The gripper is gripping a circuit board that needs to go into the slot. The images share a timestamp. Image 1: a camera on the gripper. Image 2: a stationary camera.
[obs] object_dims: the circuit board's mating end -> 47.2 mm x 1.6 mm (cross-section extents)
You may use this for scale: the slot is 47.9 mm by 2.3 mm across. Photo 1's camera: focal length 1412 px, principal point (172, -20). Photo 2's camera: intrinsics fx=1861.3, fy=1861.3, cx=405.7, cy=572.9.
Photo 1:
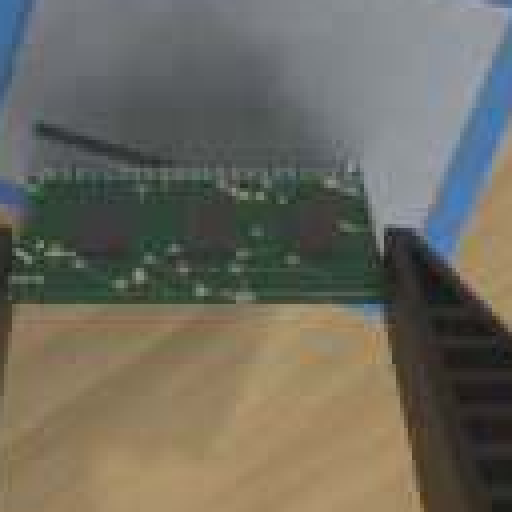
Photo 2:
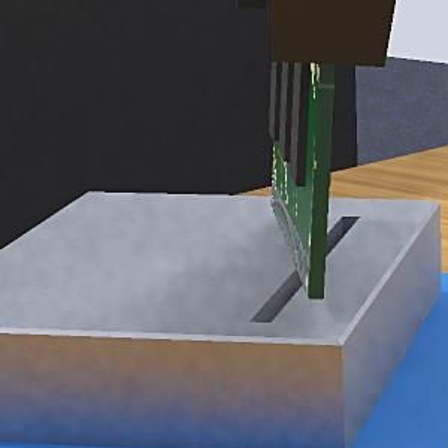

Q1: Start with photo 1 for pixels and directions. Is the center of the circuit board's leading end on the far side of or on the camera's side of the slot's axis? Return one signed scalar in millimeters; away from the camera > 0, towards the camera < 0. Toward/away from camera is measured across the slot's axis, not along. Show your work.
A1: Photo 1: leading end at (195, 171), slot at (192, 176)
Photo 2: leading end at (294, 249), slot at (310, 264)
Let g be the gap along the axis, d the offset away from photo 1's camera, and s the offset to the right in photo 1
s ≈ 0.4 mm
In photo 1 it looks -0.8 mm out along the axis: 0.44 g + 0.9 d = -0.8
In photo 2 it looks 1.7 mm out along the axis: 0.97 g + 0.02 d + 0.24 s = 1.7
Solving: g = 1.7 mm, d = -1.7 mm
So: -1.7
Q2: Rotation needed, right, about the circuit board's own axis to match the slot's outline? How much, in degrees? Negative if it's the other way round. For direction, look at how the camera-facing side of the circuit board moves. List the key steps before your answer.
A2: Across its leading end, its midline runs from (34, 171) to (356, 171)
Matched to the slot, that would run from (40, 126) to (346, 213)
So it's rolled about 18° left
So: 18
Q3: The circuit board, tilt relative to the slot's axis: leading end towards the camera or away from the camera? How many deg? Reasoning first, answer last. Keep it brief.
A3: If it were straight, the circuit board would be seen about 26° from end-on
It's seen about 30° from end-on
Its back end leans 30 - 26 = 4° away from the camera, so its leading end points towards the camera
So: Towards, 4 degrees
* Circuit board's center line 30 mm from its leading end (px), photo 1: (199, 294)
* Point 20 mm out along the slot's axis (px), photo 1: (191, 243)
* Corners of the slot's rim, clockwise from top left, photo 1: (36, 121), (349, 216), (344, 230), (32, 135)
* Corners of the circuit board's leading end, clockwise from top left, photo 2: (271, 207), (284, 208), (323, 299), (307, 298)
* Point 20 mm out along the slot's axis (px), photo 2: (304, 84)
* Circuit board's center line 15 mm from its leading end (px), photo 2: (300, 114)
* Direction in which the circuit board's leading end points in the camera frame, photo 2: [-0.07, 0.93, 0.37]
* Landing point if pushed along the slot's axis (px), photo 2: (295, 263)
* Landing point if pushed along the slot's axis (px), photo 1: (195, 165)
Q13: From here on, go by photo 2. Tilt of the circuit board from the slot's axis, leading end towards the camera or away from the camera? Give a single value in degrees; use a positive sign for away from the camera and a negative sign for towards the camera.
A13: -1
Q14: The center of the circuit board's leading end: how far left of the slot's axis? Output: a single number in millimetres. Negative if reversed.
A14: 1.7
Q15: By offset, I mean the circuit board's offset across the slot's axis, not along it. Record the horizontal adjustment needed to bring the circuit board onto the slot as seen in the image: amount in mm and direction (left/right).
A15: 1.7 mm right
